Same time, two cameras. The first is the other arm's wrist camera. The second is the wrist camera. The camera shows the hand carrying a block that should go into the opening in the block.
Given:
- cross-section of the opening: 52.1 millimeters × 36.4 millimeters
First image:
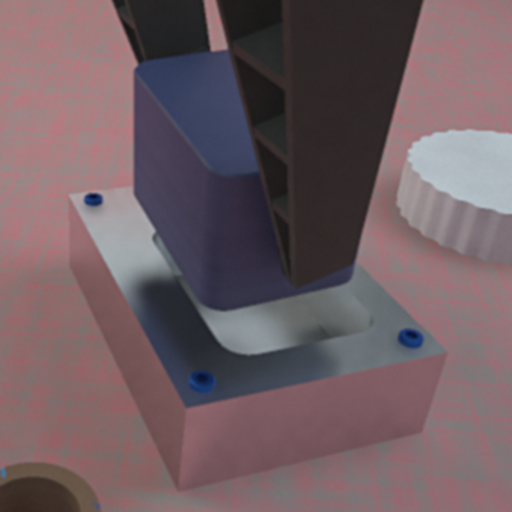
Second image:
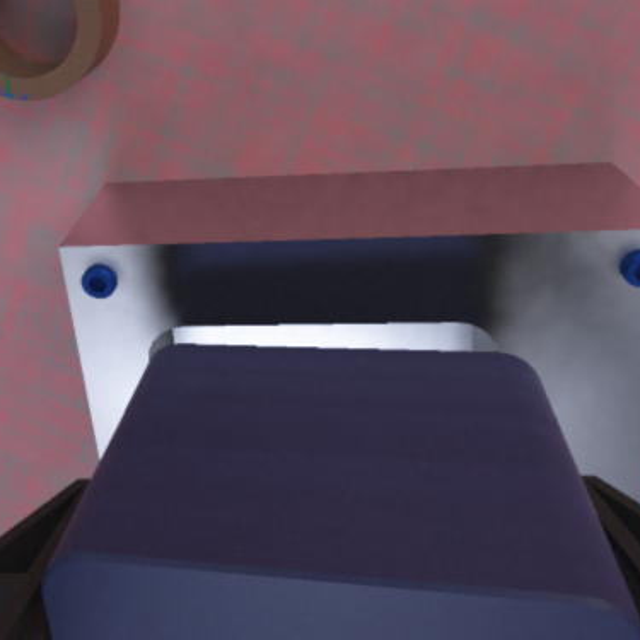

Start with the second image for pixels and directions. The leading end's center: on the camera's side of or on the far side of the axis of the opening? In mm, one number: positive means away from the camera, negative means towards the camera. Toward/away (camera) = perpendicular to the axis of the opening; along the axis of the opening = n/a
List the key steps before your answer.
The second image: leading end at (338,459), opening at (322,424)
The first image: leading end at (235,230), opening at (254,275)
Let g be the gap along the axis, d the offset away from the second image's camera, and s the offset to the right in the second image
s ≈ 2.1 mm
In the second image it looks 4.2 mm out along the axis: 0.68 g + 0.73 d - 0.01 s = 4.2
In the first image it looks -5.8 mm across the axis (right is positive): 0.87 d - 0.5 s = -5.8
Solving: g = 12.1 mm, d = -5.5 mm
Answer: -5.5
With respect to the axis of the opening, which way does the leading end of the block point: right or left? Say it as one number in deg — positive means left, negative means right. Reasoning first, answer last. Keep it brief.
Leading end at (338,459)
20 mm back along its center line: (332,599)
If it were straight, that would be at (345,608)
The difference has a component of 12.7 px left
At about 9.49 px/mm, that's 12.7 / 9.49 = 1.3 mm
Its rear end leans asin(1.3 / 20) = 4° that way, so its leading end points right
Answer: -4
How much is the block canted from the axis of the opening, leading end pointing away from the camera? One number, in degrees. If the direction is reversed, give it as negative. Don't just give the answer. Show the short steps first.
If it were straight, the block would be seen about 45° from end-on
It's seen about 42° from end-on
Its rear end leans 45 - 42 = 3° towards the camera, so its leading end points away from the camera
Answer: 3
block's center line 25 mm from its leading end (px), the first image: (244,133)
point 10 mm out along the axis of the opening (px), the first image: (260,239)
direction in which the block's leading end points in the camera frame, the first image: [0.01, 0.79, 0.61]
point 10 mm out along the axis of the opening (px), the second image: (323,477)
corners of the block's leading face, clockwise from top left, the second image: (146,343), (539,354), (528,574), (173,545)
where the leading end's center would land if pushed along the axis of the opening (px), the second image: (334,395)
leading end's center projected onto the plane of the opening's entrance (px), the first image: (230,273)
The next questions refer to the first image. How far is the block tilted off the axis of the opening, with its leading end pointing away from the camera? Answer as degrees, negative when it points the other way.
5
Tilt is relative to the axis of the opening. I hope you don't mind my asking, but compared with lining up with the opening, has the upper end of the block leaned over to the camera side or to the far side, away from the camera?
Camera side
